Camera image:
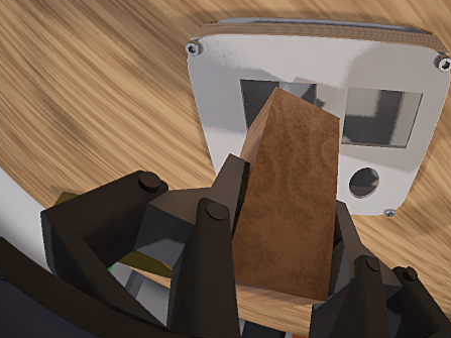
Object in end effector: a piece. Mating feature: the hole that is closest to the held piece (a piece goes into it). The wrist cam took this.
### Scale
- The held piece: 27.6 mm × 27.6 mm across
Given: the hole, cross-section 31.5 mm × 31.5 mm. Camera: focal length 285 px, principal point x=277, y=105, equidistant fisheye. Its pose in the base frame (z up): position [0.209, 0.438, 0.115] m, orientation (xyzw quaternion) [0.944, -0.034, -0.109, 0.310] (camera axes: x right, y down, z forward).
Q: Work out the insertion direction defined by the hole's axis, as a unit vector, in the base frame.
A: [0.00, 0.00, -1.00]
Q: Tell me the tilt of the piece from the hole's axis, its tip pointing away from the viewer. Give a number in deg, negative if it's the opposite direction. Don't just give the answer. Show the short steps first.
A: Tip at x=292, y=123
50 mm back along its center line: x=268, y=241
If it were straight, that would be at x=265, y=235
The difference has a component of 5.8 px away from the viewer
At about 1.42 px/mm, that's 5.8 / 1.42 = 4.1 mm
Its back end leans asin(4.1 / 50) = 5° that way, so its tip points toward the viewer
Answer: -5
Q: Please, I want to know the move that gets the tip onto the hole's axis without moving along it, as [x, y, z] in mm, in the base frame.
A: [-6.7, 0.1, 0.0]
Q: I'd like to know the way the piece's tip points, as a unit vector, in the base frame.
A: [0.00, 0.09, -1.00]
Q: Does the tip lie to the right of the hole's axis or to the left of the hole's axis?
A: right
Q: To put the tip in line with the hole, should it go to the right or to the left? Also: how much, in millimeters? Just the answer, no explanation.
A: left, 6.4 mm
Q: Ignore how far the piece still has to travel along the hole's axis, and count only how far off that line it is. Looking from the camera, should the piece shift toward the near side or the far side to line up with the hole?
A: Far side
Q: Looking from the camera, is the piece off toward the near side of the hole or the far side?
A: Near side
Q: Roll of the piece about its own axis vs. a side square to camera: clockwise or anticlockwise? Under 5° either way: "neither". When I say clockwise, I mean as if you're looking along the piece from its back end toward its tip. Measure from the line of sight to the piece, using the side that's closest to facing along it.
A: clockwise
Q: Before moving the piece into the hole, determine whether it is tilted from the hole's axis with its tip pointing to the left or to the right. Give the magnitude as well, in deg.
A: left, 2°
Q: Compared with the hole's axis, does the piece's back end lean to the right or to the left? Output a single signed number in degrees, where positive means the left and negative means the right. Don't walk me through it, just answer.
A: -2
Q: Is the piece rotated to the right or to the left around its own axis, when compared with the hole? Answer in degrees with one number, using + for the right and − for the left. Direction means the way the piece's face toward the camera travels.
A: +29
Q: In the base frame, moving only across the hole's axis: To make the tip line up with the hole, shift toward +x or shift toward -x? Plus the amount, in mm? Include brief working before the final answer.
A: Move to the right ≈ -6.4 mm, along [0.95, -0.31, 0.00]
Move away from the viewer ≈ 2.0 mm, along [-0.31, -0.95, 0.00]
x: -6.4 × 0.95 + 2.0 × -0.31 = -6.7 mm
Answer: -x, 6.7 mm
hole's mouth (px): x=279, y=112
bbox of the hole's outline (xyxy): [239, 79, 317, 142]
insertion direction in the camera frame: [0.18, -0.59, 0.78]
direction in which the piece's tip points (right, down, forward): [0.17, -0.66, 0.73]
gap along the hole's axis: 7.3 mm
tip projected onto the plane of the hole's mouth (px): x=294, y=112
